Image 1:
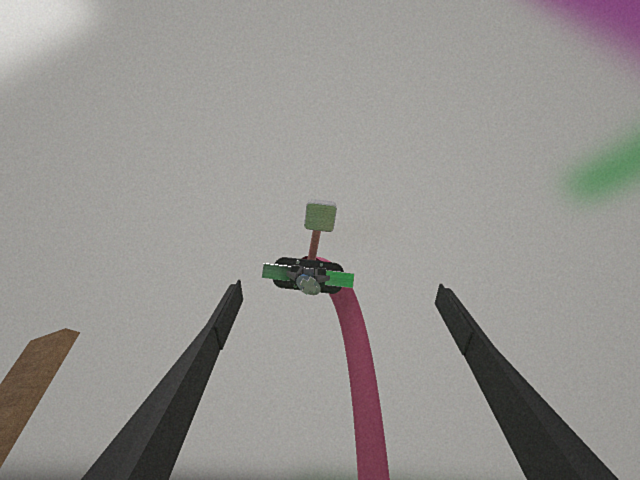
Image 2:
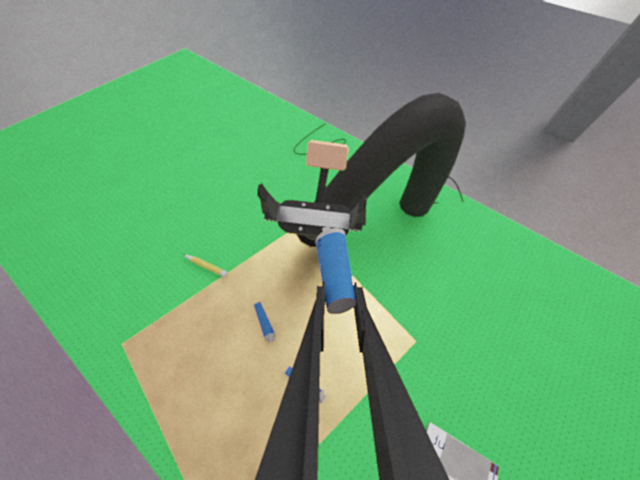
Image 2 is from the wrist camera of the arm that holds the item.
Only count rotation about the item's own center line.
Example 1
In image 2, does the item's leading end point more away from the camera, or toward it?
away
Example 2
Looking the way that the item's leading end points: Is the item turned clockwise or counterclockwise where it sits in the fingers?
counterclockwise
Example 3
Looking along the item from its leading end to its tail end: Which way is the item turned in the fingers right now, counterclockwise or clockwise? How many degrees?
clockwise, 25°
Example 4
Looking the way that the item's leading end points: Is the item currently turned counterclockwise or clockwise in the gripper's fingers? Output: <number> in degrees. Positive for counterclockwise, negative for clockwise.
25
